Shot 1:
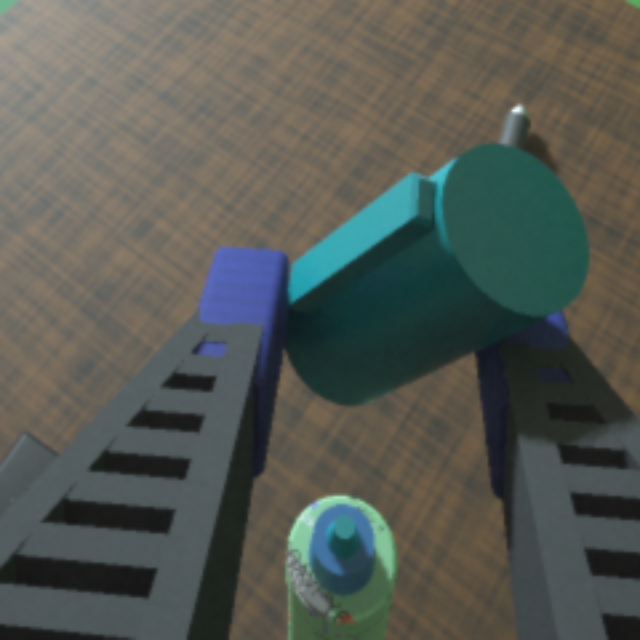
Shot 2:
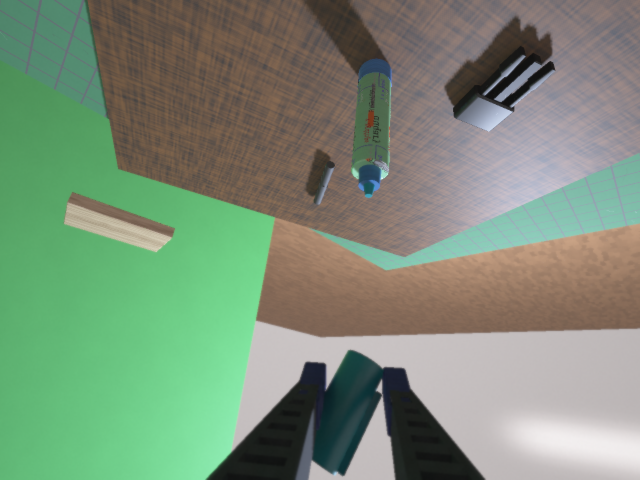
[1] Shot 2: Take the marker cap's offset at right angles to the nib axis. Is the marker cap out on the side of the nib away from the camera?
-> No
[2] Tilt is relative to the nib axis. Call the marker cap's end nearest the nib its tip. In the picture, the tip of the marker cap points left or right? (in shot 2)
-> right
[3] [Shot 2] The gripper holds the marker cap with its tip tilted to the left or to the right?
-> The tip is tilted to the right.
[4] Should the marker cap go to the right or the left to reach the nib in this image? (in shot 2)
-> The left
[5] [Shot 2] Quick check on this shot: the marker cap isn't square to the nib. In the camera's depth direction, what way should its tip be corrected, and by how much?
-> Toward the camera, 8°
